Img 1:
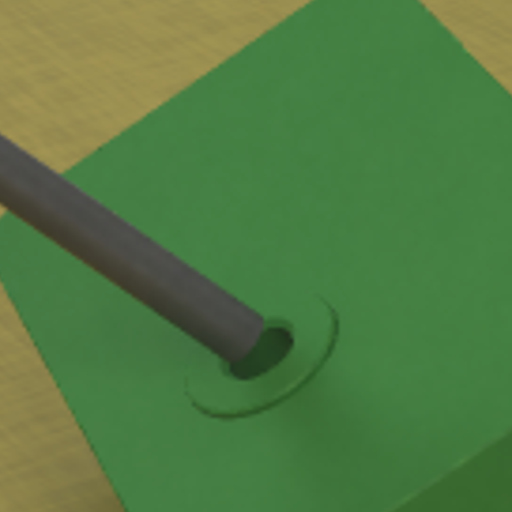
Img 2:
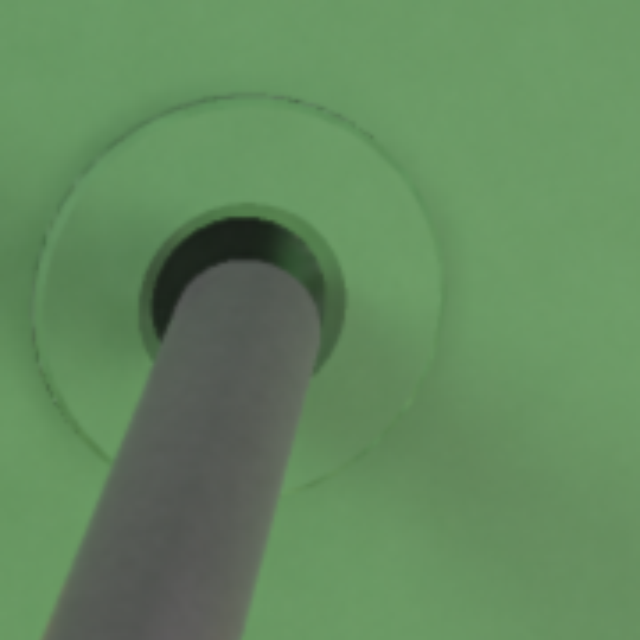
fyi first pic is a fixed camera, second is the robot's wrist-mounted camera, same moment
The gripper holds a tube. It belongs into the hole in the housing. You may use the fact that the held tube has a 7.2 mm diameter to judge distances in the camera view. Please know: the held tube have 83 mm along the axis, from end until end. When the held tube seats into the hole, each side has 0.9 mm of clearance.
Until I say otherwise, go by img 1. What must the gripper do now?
Swing the tube's tail end 18° to the right and 10° toward the viewer, pivoting on its tip. Move the tube 0.6 mm to the right. Then push it straight in.
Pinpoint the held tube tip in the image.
[244, 338]
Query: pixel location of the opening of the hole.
[257, 348]
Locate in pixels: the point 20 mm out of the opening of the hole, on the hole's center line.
[176, 235]
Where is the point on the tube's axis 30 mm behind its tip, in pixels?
[53, 206]
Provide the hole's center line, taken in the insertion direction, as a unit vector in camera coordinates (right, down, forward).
[0.56, 0.72, 0.42]
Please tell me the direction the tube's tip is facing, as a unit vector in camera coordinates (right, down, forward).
[0.80, 0.55, 0.21]
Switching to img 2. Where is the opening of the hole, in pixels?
[242, 307]
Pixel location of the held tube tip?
[246, 329]
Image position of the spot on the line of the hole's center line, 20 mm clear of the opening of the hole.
[344, 416]
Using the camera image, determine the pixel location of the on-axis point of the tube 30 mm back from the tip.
[151, 613]
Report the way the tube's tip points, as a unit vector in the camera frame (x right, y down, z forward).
[0.26, -0.40, 0.88]
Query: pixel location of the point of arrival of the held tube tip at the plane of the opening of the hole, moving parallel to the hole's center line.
[236, 317]
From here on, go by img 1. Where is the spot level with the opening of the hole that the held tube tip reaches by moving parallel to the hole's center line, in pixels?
[253, 352]
